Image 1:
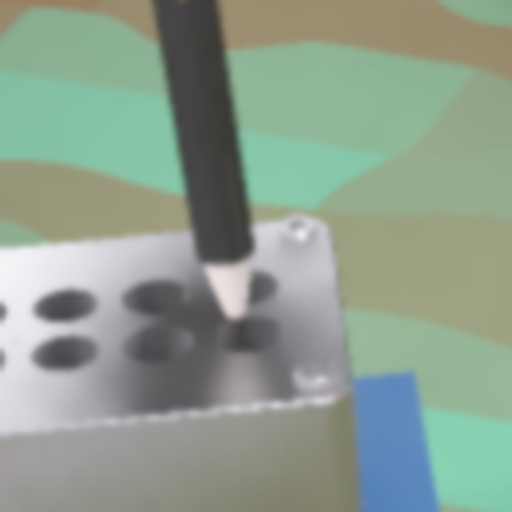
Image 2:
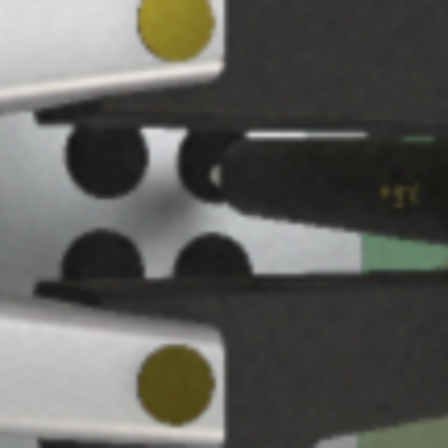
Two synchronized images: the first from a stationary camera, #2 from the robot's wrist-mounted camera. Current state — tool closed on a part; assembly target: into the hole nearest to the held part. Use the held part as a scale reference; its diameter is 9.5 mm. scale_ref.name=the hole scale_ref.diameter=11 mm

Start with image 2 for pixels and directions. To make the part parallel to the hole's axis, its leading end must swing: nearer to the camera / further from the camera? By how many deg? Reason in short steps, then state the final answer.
Leading end at (212, 173)
50 mm back along its center line: (395, 188)
If it were straight, that would be at (380, 162)
The difference has a component of 12.9 px further from the camera
At about 9.59 px/mm, that's 12.9 / 9.59 = 1.3 mm
Its tail end leans asin(1.3 / 50) = 1° that way, so its leading end points nearer to the camera
=> Further, 1 deg
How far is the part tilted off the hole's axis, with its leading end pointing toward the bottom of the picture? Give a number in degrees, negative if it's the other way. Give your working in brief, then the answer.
Leading end at (212, 173)
50 mm back along its center line: (395, 188)
If it were straight, that would be at (380, 162)
The difference has a component of 26.8 px toward the bottom of the picture
At about 10.66 px/mm, that's 26.8 / 10.66 = 2.5 mm
Its tail end leans asin(2.5 / 50) = 3° that way, so its leading end points toward the top of the picture
=> -3
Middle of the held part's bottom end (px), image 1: (239, 332)
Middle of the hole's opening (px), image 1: (249, 334)
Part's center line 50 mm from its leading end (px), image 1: (189, 27)
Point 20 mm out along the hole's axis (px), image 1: (237, 216)
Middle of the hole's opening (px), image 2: (217, 161)
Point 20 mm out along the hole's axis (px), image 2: (272, 156)
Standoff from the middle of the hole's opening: 0.2 mm
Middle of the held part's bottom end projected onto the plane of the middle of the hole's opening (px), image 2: (212, 173)
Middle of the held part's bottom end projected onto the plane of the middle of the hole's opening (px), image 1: (239, 333)
